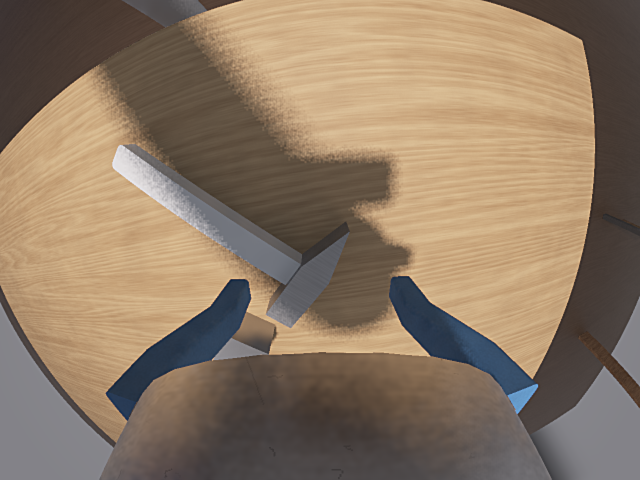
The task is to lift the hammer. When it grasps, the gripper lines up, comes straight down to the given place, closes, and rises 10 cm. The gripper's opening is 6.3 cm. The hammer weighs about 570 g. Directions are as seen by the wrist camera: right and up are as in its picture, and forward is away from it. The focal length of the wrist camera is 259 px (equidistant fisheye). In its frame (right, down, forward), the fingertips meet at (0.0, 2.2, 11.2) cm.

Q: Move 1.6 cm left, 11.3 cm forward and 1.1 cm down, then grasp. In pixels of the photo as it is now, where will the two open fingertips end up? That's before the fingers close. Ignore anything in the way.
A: (266, 277) and (337, 276)

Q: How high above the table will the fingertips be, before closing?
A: 1.8 cm

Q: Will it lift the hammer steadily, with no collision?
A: Yes.

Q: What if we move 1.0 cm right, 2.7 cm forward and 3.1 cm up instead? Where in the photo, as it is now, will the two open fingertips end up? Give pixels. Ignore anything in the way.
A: (279, 224) and (394, 222)

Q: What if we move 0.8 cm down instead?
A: (250, 307) and (389, 305)
